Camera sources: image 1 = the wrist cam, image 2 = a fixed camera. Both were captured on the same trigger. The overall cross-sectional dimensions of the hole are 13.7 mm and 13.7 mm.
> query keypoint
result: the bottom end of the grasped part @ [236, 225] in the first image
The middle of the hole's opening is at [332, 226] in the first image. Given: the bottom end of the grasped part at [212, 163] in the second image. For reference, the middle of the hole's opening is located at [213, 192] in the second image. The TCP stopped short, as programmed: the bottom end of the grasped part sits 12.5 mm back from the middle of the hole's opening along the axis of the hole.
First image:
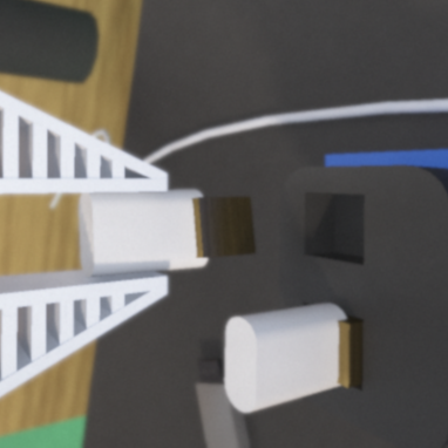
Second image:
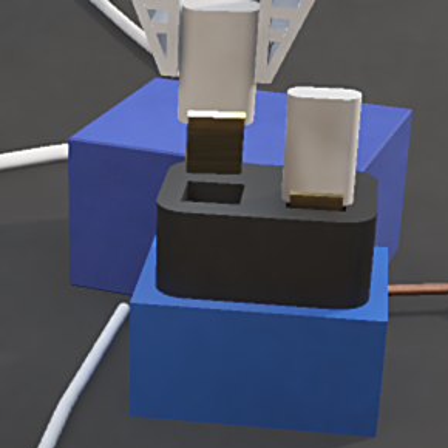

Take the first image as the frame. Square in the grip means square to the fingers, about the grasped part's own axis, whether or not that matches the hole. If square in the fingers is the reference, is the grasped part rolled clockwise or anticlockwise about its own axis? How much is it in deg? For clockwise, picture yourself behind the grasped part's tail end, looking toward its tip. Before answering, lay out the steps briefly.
Across its tip, its midline runs from [233, 200] to [238, 251]
Square in the fingers, that would run from [235, 200] to [236, 251]
So it's rolled about 8° anticlockwise
=> Anticlockwise, 8°

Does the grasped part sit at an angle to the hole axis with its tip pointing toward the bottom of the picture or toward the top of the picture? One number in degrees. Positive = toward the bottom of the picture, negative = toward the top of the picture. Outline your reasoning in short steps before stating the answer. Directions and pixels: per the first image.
Tip at [236, 225]
30 mm back along its center line: [113, 231]
If it were straight, that would be at [118, 229]
The difference has a component of 2.7 px toward the bottom of the picture
At about 5.2 px/mm, that's 2.7 / 5.2 = 0.5 mm
Its tail end leans asin(0.5 / 30) = 1° that way, so its tip points toward the top of the picture
=> -1

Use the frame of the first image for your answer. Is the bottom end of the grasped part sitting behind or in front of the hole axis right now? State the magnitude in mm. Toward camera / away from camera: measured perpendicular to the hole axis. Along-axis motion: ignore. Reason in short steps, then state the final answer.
The first image: tip at [236, 225], hole at [332, 226]
The second image: tip at [212, 163], hole at [213, 192]
Let g be the gap along the axis, d the offset away from the first image's camera, and s the offset downward in the first image
s ≈ -0.7 mm
In the first image it looks 19.4 mm out along the axis: 0.59 g + 0.81 d = 19.4
In the second image it looks 6.5 mm out along the axis: 0.94 g - 0.35 d + 0.01 s = 6.5
Solving: g = 12.5 mm, d = 14.9 mm
=> Behind, 14.9 mm

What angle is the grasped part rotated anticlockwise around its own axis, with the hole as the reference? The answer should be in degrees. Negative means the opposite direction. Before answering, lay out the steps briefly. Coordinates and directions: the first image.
Across its tip, its midline runs from [233, 200] to [238, 251]
Matched to the hole, that would run from [235, 200] to [236, 251]
So it's rolled about 8° anticlockwise
=> 8

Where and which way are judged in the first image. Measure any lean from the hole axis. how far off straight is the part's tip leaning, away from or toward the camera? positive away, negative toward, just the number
-5°

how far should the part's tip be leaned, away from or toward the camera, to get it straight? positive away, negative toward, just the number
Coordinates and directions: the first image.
+5°

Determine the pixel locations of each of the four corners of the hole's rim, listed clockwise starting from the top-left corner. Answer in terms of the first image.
[304, 192], [364, 194], [363, 265], [304, 254]

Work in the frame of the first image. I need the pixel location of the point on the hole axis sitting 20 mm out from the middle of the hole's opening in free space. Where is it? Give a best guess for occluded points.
[263, 228]

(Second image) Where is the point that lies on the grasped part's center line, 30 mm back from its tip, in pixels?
[220, 31]

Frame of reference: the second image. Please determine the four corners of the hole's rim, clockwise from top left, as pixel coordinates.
[187, 180], [245, 184], [239, 205], [180, 201]

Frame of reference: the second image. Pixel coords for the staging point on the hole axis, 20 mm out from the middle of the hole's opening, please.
[216, 109]

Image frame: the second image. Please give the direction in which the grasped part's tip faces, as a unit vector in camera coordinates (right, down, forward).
[-0.02, 0.84, 0.54]

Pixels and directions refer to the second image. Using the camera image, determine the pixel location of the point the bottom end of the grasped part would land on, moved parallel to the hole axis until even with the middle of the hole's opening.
[210, 216]

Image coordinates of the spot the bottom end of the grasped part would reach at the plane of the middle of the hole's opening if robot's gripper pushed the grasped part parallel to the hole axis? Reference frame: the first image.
[275, 224]

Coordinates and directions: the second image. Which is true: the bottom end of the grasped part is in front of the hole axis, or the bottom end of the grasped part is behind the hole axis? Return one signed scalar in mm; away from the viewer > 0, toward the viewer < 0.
-14.9

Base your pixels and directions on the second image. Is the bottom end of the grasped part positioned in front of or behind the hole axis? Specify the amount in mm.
In front, 14.9 mm
